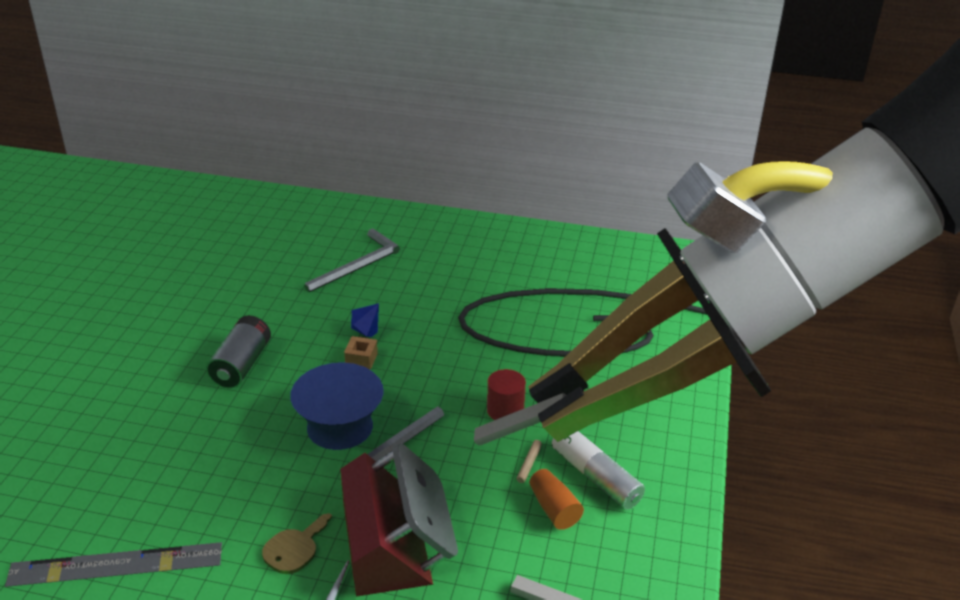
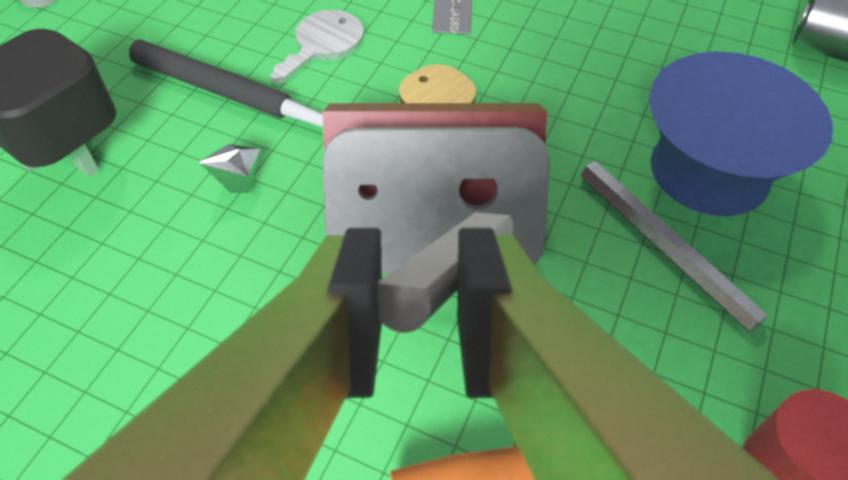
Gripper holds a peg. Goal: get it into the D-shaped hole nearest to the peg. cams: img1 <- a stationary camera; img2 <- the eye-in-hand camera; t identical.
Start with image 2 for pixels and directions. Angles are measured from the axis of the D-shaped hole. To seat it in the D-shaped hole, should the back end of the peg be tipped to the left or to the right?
right

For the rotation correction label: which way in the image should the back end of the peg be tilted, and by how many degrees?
Right, 17°

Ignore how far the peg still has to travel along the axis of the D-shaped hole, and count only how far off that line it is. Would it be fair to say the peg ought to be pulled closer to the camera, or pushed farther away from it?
pushed

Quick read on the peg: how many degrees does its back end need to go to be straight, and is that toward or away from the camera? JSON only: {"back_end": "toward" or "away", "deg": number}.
{"back_end": "away", "deg": 11}

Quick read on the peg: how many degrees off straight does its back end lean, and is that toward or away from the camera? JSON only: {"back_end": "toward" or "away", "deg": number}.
{"back_end": "toward", "deg": 11}
